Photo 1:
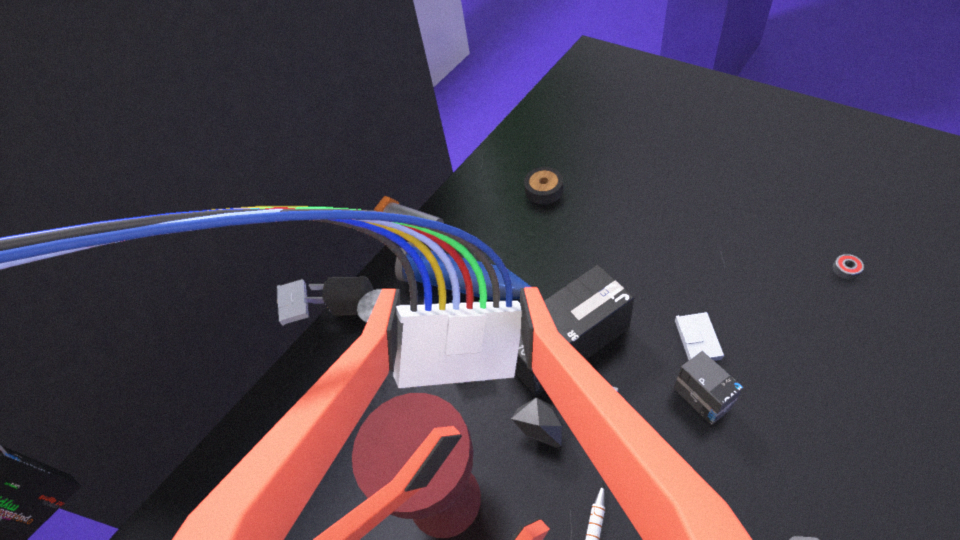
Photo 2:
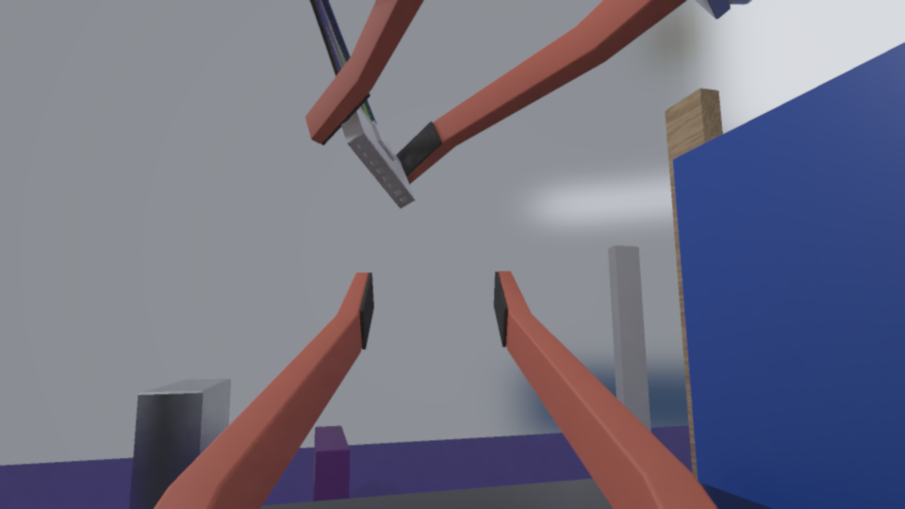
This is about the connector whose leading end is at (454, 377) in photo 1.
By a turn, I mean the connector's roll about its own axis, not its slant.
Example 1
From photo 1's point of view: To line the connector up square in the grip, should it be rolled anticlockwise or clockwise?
clockwise
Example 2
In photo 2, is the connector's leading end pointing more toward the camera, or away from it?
toward
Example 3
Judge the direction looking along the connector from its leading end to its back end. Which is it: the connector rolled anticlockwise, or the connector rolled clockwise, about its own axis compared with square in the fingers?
clockwise
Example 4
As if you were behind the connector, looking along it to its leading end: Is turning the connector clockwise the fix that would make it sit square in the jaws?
yes
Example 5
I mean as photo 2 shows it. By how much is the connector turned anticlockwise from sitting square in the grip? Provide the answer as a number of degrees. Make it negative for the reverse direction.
-18
